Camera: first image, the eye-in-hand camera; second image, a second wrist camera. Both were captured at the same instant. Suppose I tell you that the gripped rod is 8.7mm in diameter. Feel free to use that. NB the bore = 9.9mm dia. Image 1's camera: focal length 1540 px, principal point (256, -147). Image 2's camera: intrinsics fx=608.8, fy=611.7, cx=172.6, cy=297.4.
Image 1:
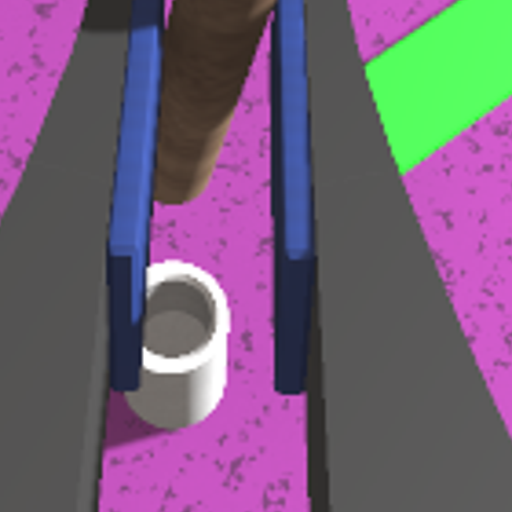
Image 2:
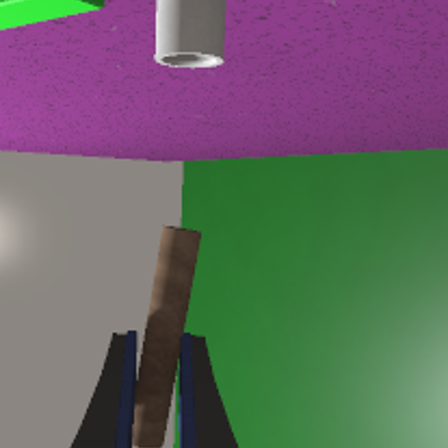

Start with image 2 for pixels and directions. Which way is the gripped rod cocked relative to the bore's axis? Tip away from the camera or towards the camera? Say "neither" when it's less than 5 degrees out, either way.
neither
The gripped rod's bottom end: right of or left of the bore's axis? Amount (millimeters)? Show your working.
Tip at (182, 229), bore at (189, 60)
Gap along the axis ≈ 34.3 mm
Pushed straight in, it lands at (187, 65)
Its miss has a component of 1.2 px left
Scale that way ≈ 4.81 px/mm
Offset = 1.2 / 4.81 = 0.2 mm
So: 0.2 mm left
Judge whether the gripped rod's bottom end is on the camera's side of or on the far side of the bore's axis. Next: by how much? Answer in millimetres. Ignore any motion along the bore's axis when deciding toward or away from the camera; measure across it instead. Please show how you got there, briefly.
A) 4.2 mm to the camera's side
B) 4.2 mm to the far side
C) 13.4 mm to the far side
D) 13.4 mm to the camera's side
Image 2: tip at (182, 229), bore at (189, 60)
Image 1: tip at (171, 166), bore at (171, 316)
Let g be the gap along the axis, d the offset away from image 2's camera, and s the offset to the right in image 2
s ≈ -0.3 mm
In image 2 it looks 34.5 mm out along the axis: 0.98 g + 0.2 d = 34.5
In image 1 it looks 15.3 mm out along the axis: 0.33 g + 0.94 d + 0.04 s = 15.3
Solving: g = 34.3 mm, d = 4.2 mm
So: B
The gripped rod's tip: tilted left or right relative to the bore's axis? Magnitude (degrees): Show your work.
Tip at (182, 229)
50 mm back along its center line: (145, 441)
If it were straight, that would be at (175, 444)
The difference has a component of 29.9 px left
At about 4.26 px/mm, that's 29.9 / 4.26 = 7.0 mm
Its rear end leans asin(7.0 / 50) = 8° that way, so its tip points right
So: 8 degrees right
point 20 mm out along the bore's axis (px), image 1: (170, 256)
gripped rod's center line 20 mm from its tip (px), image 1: (198, 80)
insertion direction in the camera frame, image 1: [-0.03, 0.58, 0.81]
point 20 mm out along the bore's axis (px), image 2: (185, 161)
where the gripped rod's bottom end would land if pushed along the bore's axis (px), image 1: (174, 281)
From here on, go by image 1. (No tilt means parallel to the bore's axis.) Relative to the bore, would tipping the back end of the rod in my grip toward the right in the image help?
No
